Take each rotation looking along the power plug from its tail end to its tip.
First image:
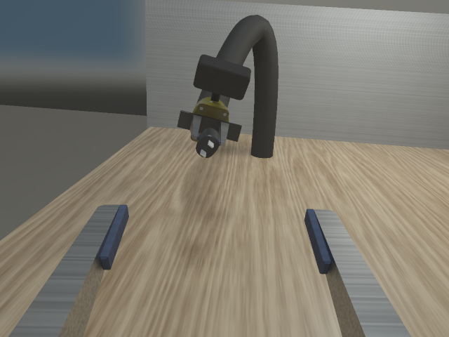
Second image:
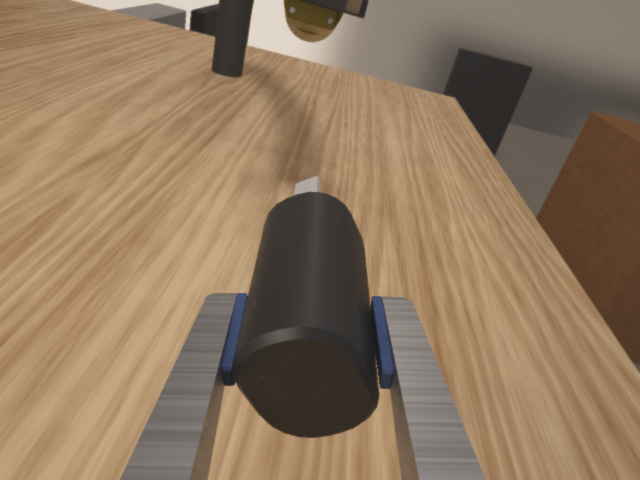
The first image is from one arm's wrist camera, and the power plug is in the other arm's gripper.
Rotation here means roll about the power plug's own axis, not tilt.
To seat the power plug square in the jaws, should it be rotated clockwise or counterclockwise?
Clockwise
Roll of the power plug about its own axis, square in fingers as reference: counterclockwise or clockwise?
Counterclockwise
